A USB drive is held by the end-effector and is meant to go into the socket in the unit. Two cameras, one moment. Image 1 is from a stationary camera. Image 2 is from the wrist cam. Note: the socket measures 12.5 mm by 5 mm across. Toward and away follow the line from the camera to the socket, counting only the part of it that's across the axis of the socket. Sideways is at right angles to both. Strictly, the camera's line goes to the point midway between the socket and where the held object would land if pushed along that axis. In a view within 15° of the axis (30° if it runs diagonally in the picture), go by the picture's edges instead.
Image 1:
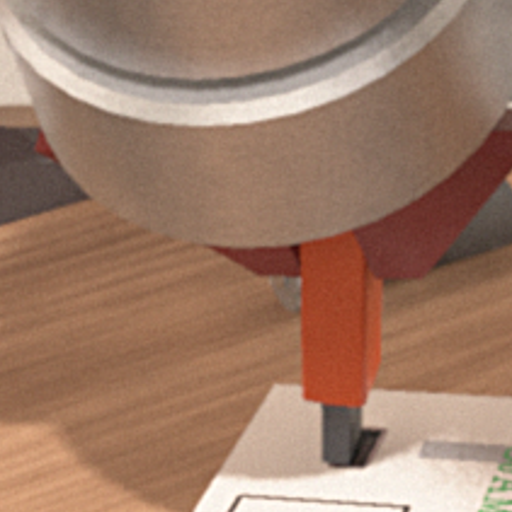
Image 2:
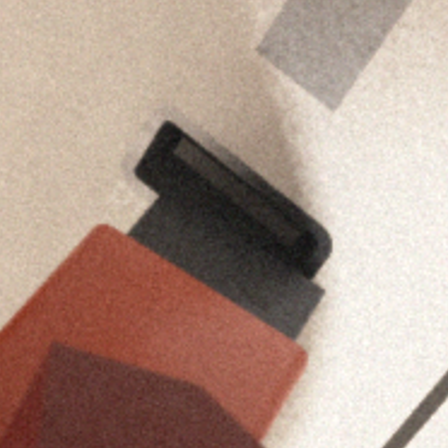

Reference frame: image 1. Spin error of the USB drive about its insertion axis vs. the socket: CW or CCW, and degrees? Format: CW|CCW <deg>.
CCW 4
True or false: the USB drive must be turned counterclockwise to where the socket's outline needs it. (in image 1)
False
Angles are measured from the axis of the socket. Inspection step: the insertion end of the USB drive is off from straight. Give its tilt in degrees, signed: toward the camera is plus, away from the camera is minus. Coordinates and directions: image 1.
-8°
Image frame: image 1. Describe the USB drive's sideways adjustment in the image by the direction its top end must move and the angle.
Left, 4°
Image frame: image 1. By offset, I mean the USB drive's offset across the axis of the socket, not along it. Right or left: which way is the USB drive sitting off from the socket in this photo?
left
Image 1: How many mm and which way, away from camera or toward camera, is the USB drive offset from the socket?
2.0 mm toward the camera.
